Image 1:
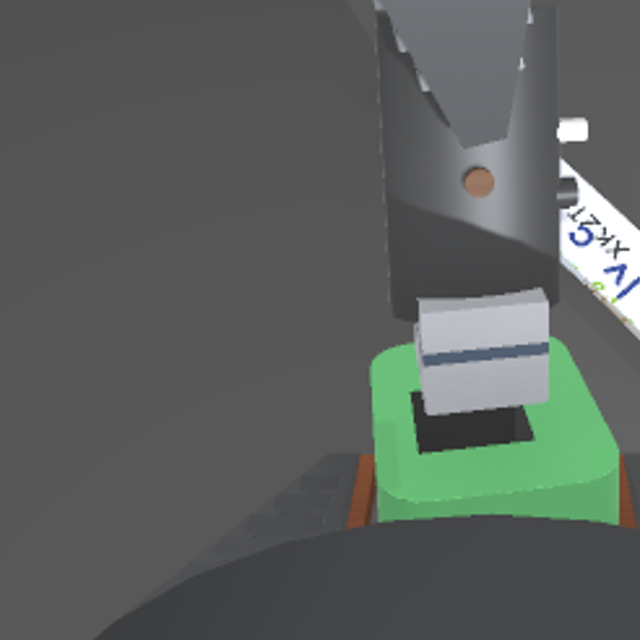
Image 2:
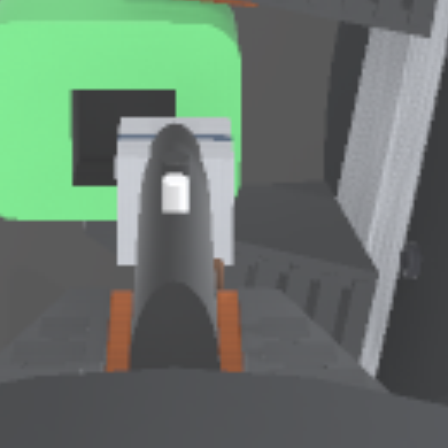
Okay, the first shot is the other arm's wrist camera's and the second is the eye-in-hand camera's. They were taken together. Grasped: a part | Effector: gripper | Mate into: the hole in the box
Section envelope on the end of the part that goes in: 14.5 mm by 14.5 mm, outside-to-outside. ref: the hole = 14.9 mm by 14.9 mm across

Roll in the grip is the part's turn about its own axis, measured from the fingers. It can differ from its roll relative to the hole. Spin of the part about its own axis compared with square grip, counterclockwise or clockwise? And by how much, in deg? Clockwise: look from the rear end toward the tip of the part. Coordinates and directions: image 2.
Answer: 0°
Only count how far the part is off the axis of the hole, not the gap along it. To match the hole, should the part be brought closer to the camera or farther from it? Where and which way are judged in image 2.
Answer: Farther
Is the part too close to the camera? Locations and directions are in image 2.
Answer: Yes.
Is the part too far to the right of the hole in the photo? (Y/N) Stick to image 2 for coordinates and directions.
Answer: Y
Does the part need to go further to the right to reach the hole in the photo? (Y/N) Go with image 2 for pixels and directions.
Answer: N
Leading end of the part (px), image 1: (479, 378)
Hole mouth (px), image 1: (469, 414)
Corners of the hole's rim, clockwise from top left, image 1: (410, 391), (514, 380), (536, 440), (418, 454)
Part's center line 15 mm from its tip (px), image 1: (475, 264)
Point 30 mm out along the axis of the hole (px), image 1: (462, 199)
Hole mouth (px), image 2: (123, 138)
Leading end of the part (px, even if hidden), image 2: (175, 165)
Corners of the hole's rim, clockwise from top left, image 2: (70, 88), (176, 89), (175, 186), (72, 186)
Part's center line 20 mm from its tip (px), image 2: (174, 242)
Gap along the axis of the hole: 9.3 mm
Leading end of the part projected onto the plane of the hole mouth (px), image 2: (175, 135)
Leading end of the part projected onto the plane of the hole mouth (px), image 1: (480, 446)
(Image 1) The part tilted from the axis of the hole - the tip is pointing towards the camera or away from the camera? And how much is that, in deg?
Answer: 0°
